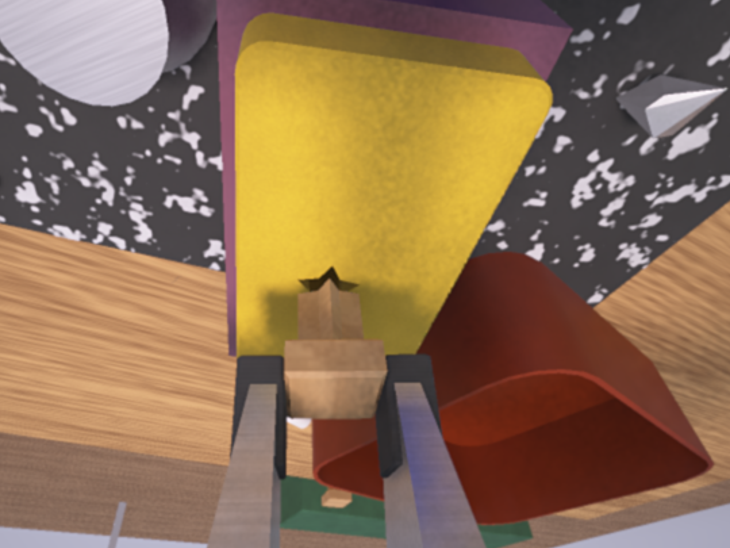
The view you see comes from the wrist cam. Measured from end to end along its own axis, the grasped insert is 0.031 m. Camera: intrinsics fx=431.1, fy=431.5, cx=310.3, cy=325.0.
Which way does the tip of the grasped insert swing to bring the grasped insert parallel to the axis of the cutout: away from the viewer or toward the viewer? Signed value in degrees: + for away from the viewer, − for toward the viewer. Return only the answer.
1.0
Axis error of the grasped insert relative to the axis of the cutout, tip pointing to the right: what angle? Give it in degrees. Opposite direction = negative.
0.1
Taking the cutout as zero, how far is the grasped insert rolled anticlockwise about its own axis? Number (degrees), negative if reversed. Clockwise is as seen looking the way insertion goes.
6.8
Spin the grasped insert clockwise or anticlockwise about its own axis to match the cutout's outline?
clockwise
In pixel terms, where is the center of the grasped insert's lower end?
(327, 297)
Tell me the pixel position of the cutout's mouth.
(327, 289)
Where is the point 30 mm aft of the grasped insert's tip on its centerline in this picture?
(333, 396)
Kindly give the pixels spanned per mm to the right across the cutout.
3.7
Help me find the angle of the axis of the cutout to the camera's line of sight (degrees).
46.7°
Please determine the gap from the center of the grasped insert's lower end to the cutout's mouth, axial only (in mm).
2.4 mm
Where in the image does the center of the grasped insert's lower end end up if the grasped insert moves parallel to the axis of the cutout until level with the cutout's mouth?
(327, 291)
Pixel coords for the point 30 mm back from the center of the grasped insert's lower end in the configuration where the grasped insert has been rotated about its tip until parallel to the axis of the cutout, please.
(333, 395)
